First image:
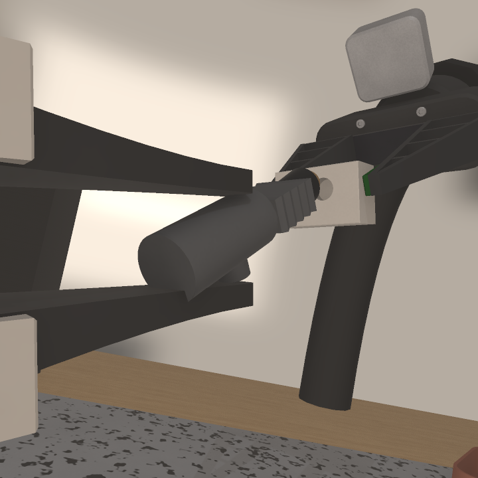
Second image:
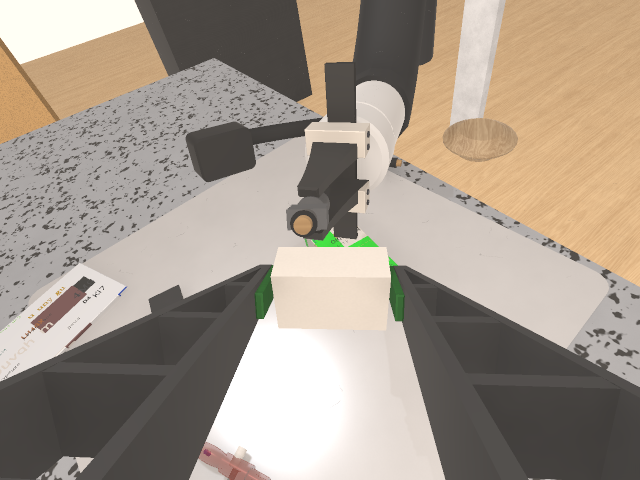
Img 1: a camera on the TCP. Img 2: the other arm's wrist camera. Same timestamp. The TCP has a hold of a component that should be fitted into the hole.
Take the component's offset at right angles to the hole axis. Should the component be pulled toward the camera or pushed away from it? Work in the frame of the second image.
pulled
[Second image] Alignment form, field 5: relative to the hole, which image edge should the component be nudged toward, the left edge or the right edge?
Right edge
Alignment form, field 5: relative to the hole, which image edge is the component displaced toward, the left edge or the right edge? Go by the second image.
Left edge
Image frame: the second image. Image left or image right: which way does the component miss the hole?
Image left
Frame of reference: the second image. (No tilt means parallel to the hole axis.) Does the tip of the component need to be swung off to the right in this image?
Yes.
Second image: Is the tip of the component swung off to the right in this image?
No.
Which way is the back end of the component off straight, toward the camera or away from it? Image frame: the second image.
Away from the camera, by 21°.
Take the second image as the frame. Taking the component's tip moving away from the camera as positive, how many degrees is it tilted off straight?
-21°
